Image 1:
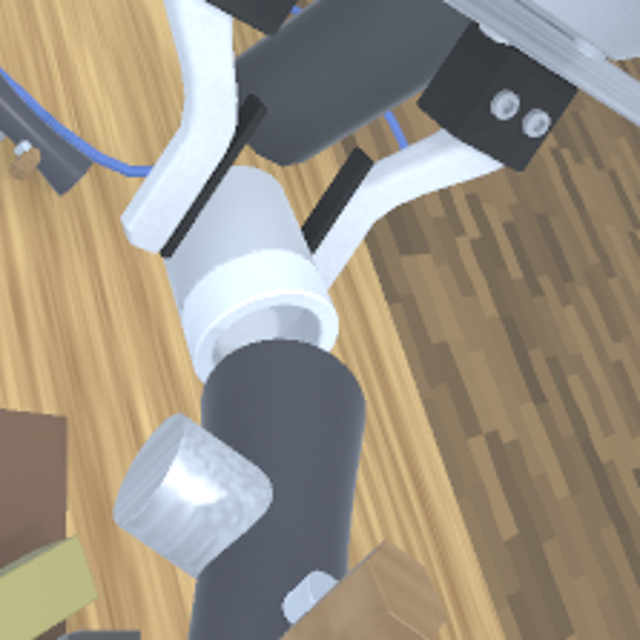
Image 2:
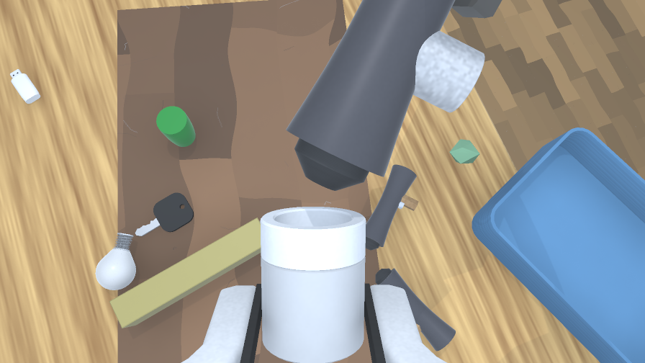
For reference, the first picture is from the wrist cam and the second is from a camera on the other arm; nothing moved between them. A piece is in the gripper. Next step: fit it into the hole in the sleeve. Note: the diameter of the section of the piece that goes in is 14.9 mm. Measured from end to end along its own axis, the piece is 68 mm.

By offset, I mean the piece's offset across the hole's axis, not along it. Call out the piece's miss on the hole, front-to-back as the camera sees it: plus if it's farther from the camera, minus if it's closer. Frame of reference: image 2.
-2.1 mm
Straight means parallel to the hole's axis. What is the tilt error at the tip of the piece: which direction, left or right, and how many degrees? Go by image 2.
Left, 25°
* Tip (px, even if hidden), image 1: (285, 376)
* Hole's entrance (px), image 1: (267, 346)
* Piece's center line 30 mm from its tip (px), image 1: (272, 562)
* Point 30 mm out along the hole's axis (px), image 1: (342, 555)
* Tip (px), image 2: (320, 183)
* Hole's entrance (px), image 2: (313, 216)
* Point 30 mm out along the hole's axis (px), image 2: (313, 62)
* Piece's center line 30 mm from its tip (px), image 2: (390, 38)
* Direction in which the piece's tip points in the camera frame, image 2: [-0.43, 0.90, 0.11]
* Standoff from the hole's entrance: 7.1 mm
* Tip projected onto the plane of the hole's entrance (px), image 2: (320, 219)
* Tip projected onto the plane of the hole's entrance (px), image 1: (269, 333)
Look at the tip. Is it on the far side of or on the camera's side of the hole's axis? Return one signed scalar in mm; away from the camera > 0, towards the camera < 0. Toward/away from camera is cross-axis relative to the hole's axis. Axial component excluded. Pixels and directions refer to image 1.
-2.4
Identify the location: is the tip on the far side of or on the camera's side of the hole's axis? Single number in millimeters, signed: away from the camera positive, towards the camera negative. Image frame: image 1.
-2.4
